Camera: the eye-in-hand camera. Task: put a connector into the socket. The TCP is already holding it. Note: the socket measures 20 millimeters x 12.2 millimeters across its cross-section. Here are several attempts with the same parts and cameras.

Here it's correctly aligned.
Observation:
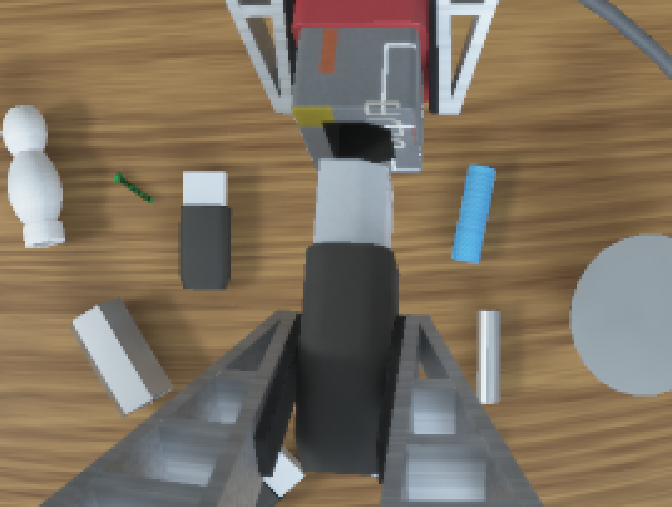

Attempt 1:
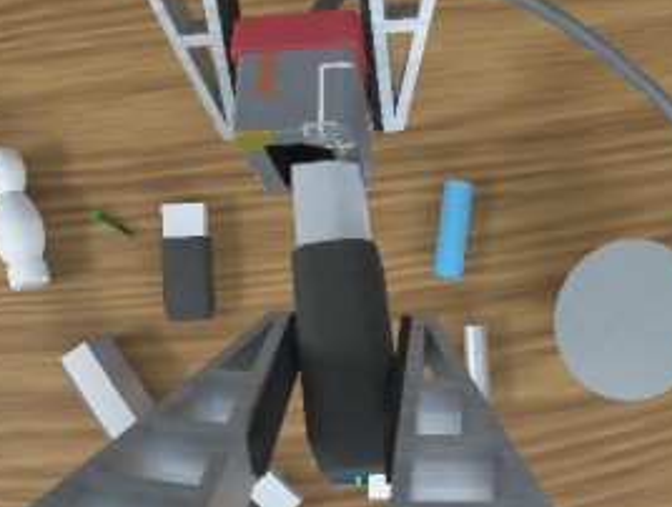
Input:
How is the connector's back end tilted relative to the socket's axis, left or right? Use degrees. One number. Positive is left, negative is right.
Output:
-5.2
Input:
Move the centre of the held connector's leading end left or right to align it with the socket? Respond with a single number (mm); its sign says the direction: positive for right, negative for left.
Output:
-5
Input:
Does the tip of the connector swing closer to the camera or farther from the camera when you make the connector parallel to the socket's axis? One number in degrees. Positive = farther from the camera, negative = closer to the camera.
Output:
-2.9
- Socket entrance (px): (306, 165)
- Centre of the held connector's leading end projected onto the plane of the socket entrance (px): (331, 165)

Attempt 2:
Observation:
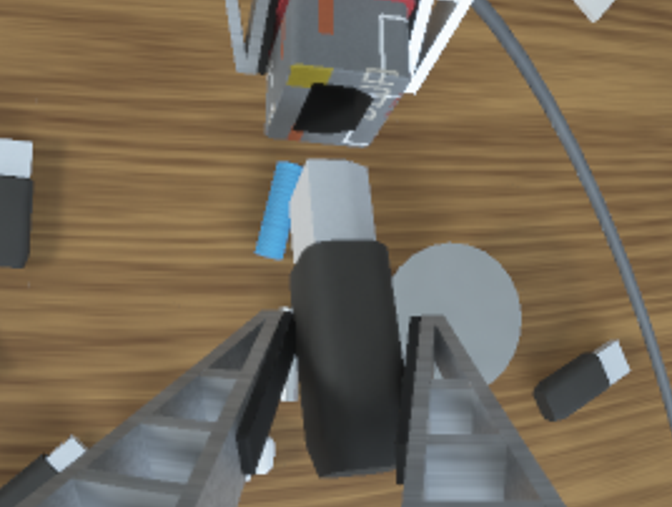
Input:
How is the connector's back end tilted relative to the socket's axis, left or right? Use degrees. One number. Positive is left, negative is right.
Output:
-4.8
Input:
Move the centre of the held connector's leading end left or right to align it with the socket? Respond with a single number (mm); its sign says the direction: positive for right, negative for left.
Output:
1
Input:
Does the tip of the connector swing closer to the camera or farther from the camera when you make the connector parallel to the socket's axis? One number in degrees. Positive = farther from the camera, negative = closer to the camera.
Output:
-1.7
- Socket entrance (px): (333, 111)
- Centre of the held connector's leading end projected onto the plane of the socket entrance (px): (327, 121)

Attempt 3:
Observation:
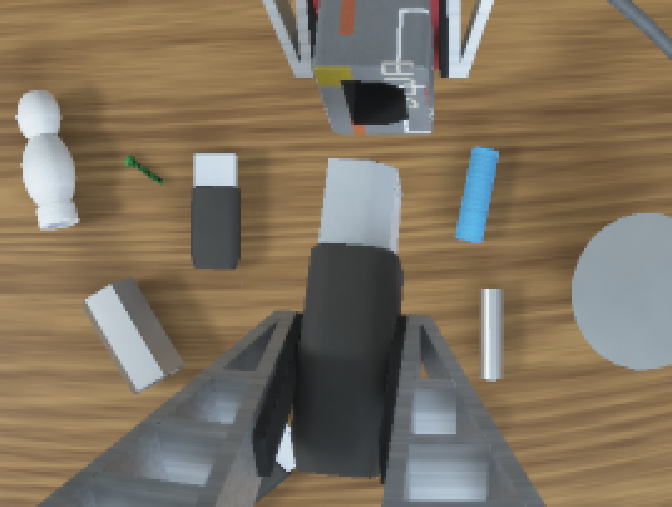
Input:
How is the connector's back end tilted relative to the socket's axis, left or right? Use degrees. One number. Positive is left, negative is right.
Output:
2.9
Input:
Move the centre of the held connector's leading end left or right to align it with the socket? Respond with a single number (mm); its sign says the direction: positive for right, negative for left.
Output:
1
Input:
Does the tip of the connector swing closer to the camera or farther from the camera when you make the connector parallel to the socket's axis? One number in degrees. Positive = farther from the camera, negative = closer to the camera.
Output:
2.1
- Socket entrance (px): (376, 104)
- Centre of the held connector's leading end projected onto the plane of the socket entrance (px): (373, 87)

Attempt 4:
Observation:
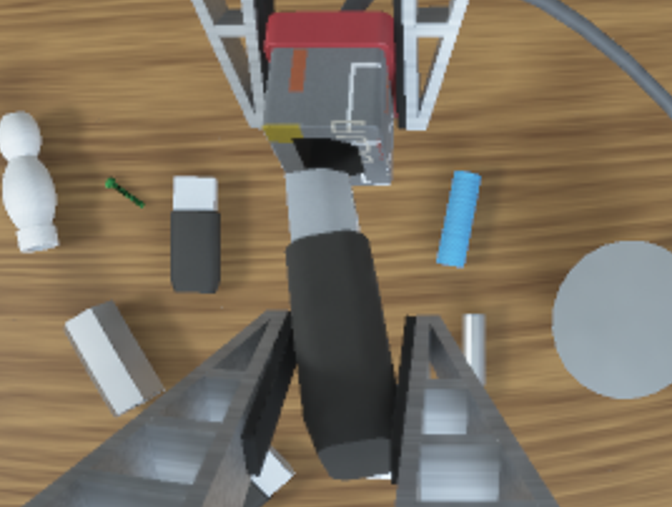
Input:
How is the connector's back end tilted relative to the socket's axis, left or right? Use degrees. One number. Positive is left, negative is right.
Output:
-9.3
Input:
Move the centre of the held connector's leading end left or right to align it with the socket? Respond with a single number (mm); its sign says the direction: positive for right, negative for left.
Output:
1
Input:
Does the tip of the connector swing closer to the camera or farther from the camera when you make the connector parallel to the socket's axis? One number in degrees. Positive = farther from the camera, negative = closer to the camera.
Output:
-18.7
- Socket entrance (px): (330, 159)
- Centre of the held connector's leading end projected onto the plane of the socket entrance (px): (326, 162)

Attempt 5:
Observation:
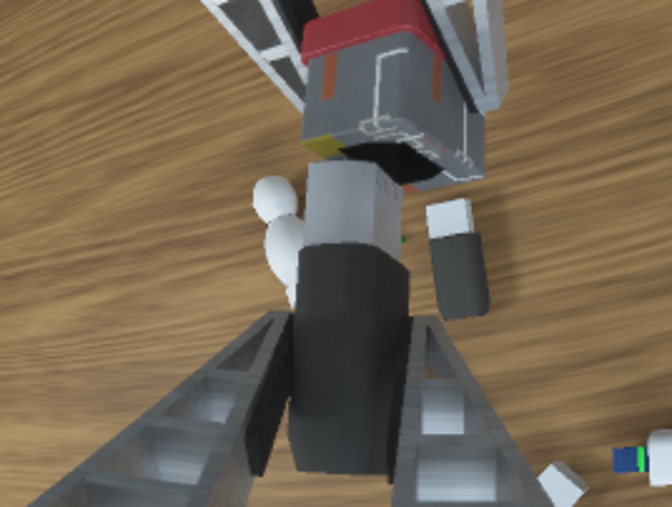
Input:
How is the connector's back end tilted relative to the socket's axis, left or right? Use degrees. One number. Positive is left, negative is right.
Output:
-0.2
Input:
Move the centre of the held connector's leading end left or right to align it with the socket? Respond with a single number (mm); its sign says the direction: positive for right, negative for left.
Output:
6
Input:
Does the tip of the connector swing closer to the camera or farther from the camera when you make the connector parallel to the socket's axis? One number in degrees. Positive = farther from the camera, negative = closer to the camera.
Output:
0.4
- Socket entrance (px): (396, 162)
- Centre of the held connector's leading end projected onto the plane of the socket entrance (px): (360, 172)

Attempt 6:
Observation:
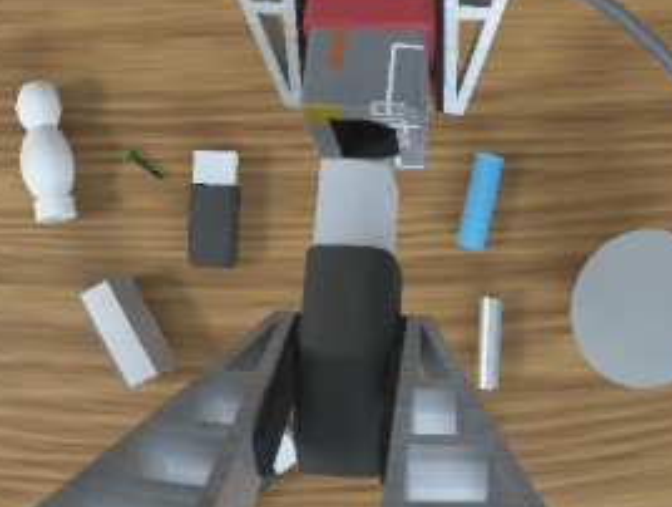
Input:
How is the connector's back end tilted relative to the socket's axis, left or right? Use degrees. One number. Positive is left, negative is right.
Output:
-1.0
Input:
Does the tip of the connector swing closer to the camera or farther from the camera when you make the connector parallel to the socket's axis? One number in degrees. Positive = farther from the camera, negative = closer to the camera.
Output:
0.8
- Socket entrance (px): (366, 140)
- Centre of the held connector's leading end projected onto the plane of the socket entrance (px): (367, 130)
